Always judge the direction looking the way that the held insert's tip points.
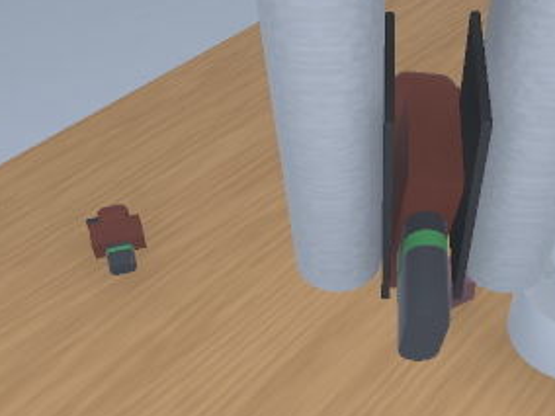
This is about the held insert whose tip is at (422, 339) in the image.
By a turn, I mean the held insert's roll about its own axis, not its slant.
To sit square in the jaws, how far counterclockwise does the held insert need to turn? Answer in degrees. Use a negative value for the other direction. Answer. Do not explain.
-7
